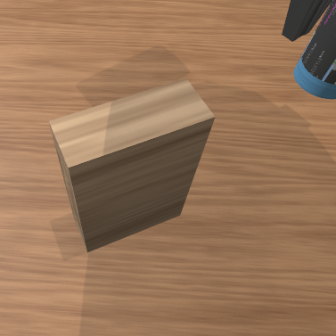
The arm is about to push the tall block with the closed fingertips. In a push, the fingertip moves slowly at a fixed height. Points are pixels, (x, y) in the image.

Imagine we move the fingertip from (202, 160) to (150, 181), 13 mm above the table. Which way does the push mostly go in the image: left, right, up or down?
left

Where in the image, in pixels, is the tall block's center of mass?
(129, 178)

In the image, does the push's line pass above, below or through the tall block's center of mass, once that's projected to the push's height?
Above it

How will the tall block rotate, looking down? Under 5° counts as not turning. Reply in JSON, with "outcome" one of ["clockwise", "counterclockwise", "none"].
{"outcome": "counterclockwise"}
